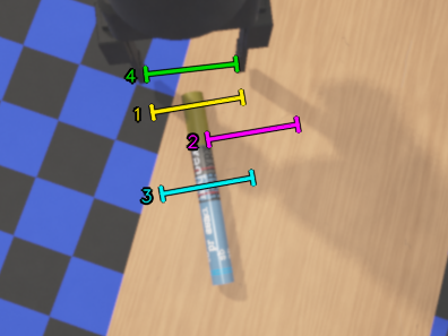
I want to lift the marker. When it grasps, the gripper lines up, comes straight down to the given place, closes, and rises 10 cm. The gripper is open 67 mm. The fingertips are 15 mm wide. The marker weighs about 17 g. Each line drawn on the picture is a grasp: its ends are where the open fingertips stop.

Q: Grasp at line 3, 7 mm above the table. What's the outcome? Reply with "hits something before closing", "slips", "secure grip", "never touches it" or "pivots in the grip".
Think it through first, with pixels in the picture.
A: Open fingertips: (162, 193) and (252, 177)
Way in: clear.
The fingers overlap it by 10 mm from their tips.
Width at the pads: 15 mm
Once gripped, the pads press on it head-on.
Weight: about 17 g
Center of mass: (207, 186), 1 mm horizontally from the middle of where it's gripped
The pads can hold that.
Answer: secure grip
